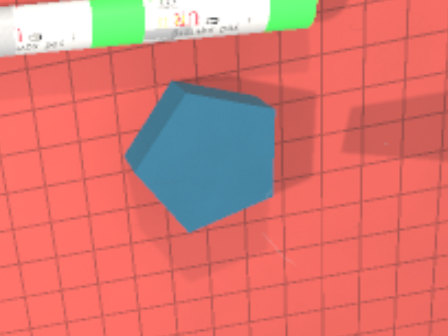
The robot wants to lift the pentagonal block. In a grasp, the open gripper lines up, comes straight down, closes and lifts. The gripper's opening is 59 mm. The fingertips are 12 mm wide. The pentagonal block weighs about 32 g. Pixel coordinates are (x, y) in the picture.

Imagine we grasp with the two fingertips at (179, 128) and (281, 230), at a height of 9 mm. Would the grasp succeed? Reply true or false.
false
